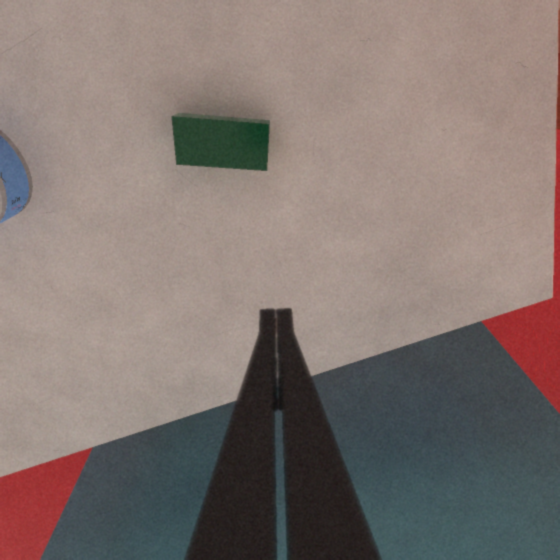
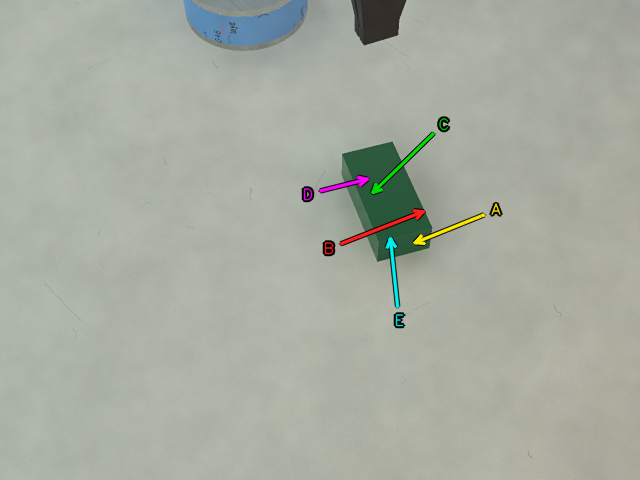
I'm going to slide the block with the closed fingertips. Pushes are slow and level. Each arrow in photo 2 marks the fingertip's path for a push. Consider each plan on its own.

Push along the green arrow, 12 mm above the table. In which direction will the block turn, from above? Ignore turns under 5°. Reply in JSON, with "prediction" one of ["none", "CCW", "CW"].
{"prediction": "CCW"}

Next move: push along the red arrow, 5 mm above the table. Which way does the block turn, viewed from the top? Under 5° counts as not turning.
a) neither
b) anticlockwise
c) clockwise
b

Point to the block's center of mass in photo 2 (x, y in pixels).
(385, 200)
